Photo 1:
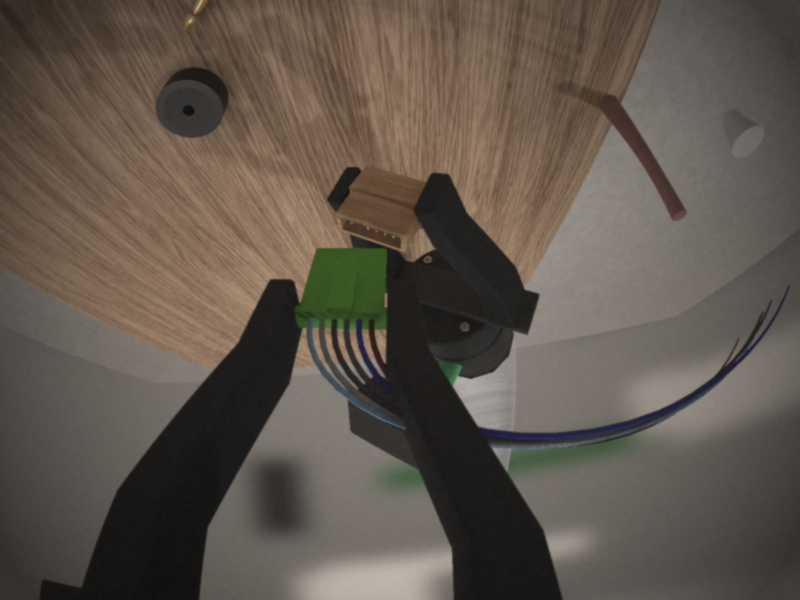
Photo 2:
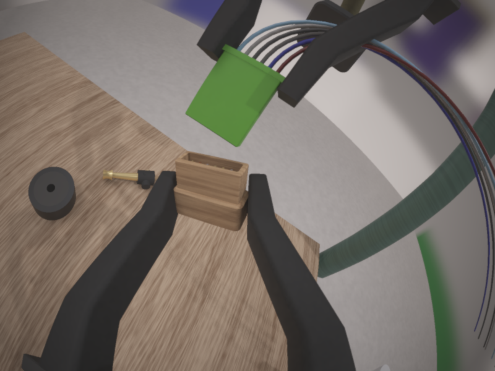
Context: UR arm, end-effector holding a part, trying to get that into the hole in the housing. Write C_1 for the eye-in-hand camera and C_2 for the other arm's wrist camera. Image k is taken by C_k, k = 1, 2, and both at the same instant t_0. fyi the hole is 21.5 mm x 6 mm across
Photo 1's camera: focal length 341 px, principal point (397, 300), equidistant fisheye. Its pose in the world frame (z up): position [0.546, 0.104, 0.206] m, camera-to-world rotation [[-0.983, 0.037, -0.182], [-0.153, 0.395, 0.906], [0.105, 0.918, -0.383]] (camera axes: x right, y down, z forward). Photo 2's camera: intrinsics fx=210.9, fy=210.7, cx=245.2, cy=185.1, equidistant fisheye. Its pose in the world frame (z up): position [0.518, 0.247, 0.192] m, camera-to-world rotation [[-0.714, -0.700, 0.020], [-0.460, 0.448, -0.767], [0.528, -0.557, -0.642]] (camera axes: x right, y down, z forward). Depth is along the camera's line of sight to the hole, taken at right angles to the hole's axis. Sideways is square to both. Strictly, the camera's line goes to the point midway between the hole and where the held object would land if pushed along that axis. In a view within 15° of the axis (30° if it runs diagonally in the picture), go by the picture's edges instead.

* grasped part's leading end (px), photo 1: (351, 255)
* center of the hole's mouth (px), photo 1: (370, 233)
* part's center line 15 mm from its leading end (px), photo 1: (345, 288)
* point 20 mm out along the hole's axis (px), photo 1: (339, 282)
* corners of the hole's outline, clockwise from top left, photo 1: (339, 217), (401, 237), (401, 249), (342, 229)
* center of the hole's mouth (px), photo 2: (211, 161)
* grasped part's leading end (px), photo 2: (212, 129)
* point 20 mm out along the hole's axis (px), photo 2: (213, 103)
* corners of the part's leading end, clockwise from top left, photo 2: (184, 113), (190, 114), (239, 146), (236, 147)
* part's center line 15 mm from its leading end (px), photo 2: (236, 91)
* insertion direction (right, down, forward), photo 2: [-0.09, 0.83, 0.54]
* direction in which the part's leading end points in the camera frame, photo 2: [-0.54, 0.79, 0.30]
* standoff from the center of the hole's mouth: 10.8 mm
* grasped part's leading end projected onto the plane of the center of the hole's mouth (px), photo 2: (211, 159)
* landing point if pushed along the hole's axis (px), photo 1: (367, 229)

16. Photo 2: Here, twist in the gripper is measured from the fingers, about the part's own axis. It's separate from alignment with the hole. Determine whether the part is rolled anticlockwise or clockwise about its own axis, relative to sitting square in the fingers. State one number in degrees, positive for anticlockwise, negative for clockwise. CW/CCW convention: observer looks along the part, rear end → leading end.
0

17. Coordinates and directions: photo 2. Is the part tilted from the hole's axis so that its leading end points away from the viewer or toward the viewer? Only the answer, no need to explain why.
toward

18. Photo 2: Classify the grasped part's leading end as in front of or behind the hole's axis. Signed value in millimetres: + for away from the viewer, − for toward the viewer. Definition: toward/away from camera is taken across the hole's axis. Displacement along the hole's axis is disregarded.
1.7

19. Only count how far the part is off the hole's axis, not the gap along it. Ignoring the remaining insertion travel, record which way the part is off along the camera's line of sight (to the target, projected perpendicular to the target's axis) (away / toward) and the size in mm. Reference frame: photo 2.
Away, 1.7 mm

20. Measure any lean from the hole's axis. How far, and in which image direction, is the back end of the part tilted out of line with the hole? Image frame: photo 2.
29° to the right

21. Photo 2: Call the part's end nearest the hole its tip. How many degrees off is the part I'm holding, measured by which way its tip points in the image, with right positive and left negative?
-29°
